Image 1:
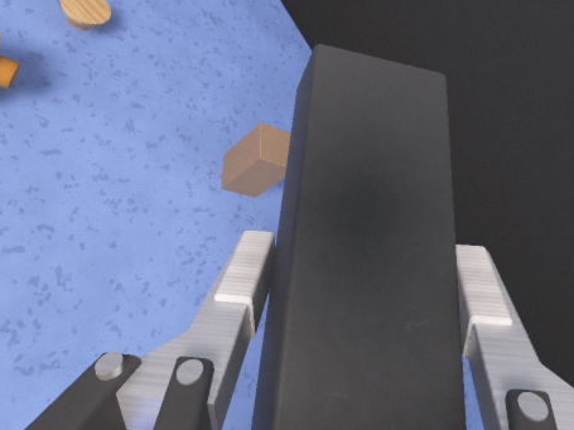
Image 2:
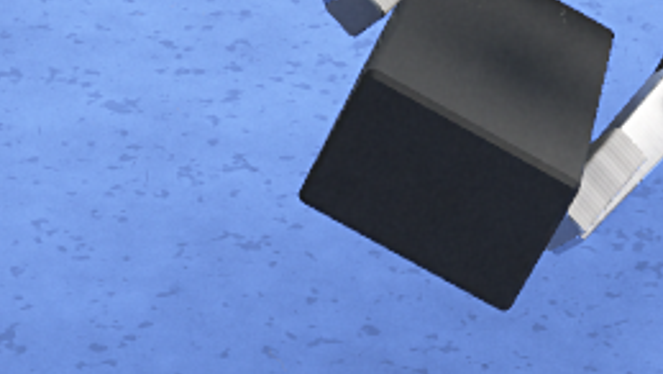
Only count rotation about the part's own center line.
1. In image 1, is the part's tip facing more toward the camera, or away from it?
away
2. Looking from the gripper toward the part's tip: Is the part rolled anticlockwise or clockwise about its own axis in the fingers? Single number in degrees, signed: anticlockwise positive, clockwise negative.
-19
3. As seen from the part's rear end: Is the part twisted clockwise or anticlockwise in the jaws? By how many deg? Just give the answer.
19° clockwise
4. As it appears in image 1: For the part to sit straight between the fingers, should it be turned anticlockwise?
yes
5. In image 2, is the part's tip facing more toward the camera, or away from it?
toward
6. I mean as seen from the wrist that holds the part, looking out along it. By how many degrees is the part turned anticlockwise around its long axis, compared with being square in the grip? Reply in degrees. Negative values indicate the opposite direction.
-19
